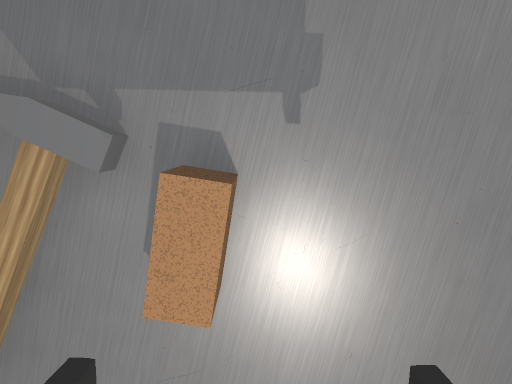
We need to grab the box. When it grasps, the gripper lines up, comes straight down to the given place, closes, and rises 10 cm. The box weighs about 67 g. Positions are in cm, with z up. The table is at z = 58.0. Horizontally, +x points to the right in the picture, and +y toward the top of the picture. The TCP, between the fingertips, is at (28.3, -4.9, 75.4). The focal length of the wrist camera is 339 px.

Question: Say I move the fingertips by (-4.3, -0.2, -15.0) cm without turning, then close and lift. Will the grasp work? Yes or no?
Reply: Yes
